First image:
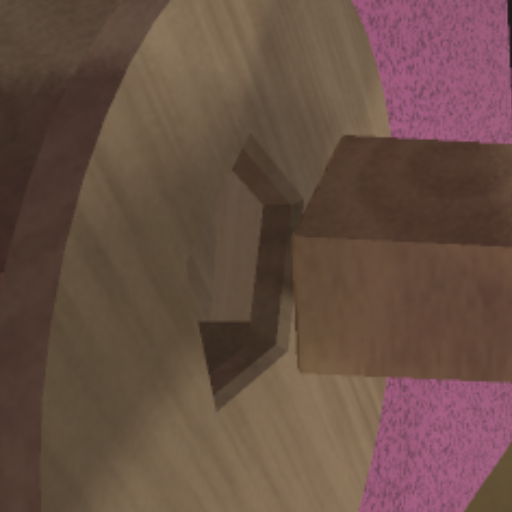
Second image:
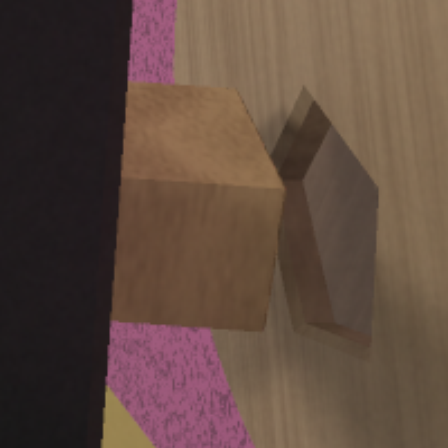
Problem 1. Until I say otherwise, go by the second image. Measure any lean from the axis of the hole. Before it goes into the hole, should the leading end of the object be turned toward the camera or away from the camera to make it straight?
toward

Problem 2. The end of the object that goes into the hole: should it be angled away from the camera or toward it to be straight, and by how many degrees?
Toward the camera, 2°

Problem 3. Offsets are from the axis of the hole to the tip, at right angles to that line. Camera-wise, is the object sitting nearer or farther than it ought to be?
farther

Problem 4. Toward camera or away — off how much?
2.7 mm away from the camera.

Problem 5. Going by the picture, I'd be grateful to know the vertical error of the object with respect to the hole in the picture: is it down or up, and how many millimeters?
Up, 1.4 mm

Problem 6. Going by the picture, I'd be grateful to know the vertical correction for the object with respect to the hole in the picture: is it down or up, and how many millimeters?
Down, 1.4 mm

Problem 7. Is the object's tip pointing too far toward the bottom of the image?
Yes

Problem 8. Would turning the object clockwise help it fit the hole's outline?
No.

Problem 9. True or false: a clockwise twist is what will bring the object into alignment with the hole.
False
